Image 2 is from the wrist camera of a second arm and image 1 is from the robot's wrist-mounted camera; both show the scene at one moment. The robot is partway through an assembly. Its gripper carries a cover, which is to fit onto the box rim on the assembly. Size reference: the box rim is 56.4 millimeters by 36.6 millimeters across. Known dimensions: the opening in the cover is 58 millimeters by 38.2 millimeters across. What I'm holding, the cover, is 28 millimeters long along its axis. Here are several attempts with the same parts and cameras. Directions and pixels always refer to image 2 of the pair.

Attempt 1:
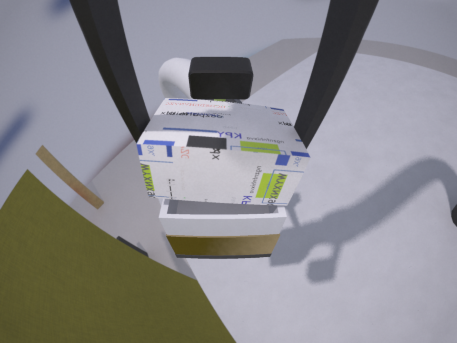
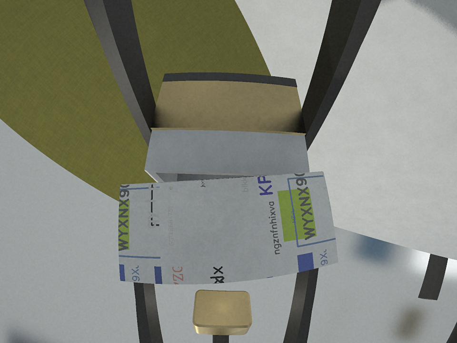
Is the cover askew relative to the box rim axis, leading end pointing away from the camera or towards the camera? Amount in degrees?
Away, 1 deg
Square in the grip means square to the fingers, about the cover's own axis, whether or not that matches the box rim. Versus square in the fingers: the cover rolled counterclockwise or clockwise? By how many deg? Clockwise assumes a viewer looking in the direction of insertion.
0 deg
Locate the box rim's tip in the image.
(226, 187)
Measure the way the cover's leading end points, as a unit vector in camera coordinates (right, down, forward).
[-0.08, -0.93, 0.35]

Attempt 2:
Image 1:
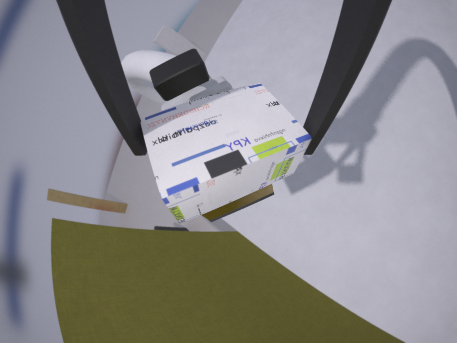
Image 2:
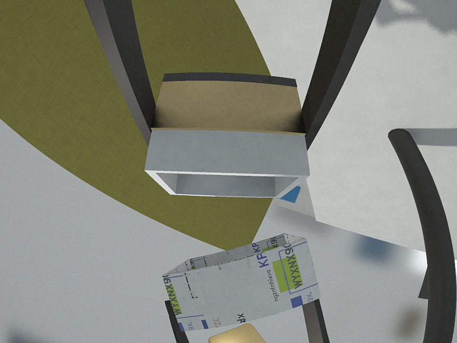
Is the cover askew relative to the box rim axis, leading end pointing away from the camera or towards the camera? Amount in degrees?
Towards, 4 deg
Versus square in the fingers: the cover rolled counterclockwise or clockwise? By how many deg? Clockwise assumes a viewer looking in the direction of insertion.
Counterclockwise, 25 deg
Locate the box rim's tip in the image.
(226, 187)
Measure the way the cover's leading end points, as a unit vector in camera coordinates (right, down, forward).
[-0.27, -0.93, 0.26]

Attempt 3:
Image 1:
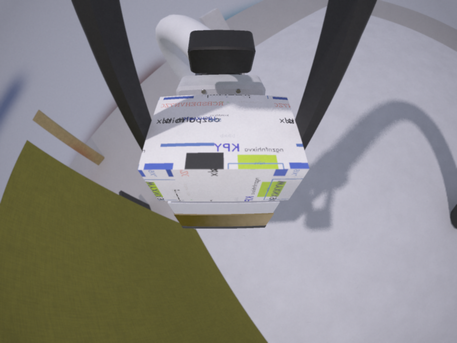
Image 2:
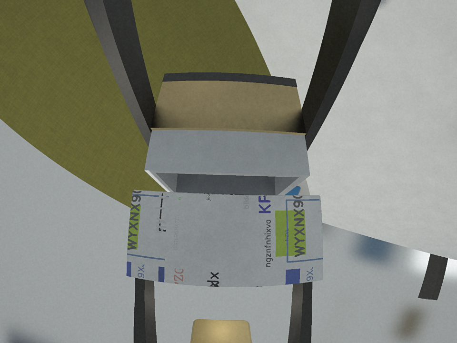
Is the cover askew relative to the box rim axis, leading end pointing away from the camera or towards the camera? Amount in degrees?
0 deg
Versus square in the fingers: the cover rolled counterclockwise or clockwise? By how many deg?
0 deg
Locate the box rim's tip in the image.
(226, 187)
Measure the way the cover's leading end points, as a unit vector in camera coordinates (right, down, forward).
[0.02, -0.94, 0.33]

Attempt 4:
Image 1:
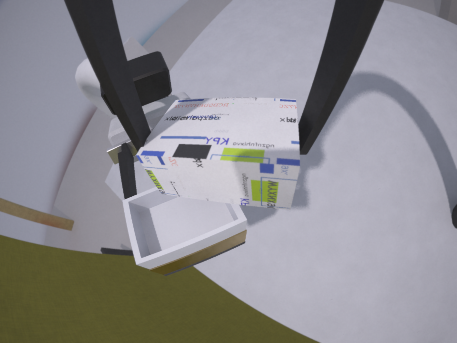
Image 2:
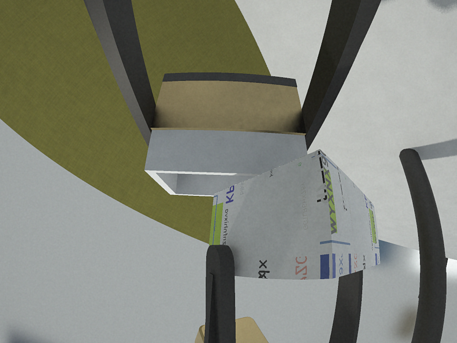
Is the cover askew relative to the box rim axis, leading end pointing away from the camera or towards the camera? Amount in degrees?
Away, 8 deg
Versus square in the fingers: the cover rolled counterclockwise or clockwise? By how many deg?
Clockwise, 14 deg
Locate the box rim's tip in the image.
(226, 187)
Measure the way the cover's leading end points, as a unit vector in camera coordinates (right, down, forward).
[0.07, -0.89, 0.46]
